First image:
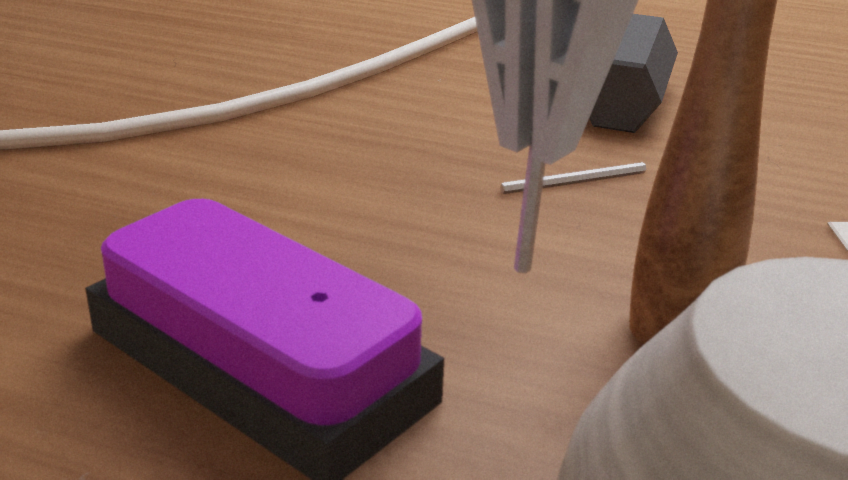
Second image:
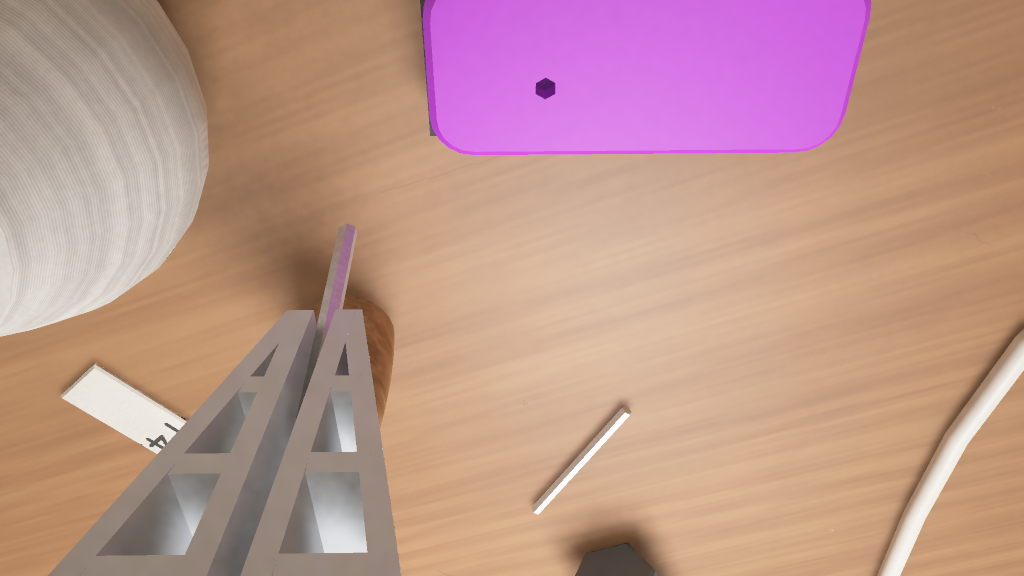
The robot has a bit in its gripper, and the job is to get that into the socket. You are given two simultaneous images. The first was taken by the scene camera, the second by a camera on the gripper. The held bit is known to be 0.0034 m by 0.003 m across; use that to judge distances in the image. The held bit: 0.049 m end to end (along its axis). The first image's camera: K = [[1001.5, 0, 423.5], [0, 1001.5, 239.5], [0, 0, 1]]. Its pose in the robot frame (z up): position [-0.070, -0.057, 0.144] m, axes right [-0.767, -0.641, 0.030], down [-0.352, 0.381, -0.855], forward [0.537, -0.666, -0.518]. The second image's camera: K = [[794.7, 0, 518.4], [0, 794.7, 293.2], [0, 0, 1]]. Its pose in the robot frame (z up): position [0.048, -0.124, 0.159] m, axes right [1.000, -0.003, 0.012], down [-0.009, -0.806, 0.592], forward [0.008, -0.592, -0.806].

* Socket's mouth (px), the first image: [319, 297]
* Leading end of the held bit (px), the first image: [522, 270]
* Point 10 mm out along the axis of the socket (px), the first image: [318, 256]
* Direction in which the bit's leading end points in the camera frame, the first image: [-0.07, 0.89, 0.44]
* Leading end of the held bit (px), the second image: [348, 230]
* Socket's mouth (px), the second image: [545, 88]
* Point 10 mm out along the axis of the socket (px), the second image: [547, 111]
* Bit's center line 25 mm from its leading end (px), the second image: [327, 327]
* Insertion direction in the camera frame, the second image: [-0.01, -0.59, 0.81]
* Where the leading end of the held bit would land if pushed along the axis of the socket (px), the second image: [358, 196]
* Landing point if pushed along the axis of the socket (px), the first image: [517, 319]
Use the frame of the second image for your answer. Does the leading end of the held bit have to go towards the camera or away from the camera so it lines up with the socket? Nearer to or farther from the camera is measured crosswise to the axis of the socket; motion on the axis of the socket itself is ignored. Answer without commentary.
Towards
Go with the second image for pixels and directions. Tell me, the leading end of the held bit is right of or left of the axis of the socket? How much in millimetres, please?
Left, 31.1 mm
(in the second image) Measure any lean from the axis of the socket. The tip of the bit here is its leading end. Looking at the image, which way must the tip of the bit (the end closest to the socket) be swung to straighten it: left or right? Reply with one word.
right
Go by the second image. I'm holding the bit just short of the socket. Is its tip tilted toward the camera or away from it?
Toward the camera.
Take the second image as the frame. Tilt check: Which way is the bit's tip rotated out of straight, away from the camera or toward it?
The tip is rotated 5° toward the camera.
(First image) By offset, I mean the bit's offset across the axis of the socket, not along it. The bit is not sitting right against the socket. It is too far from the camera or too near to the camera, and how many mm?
Too near to the camera, by 5.8 mm.
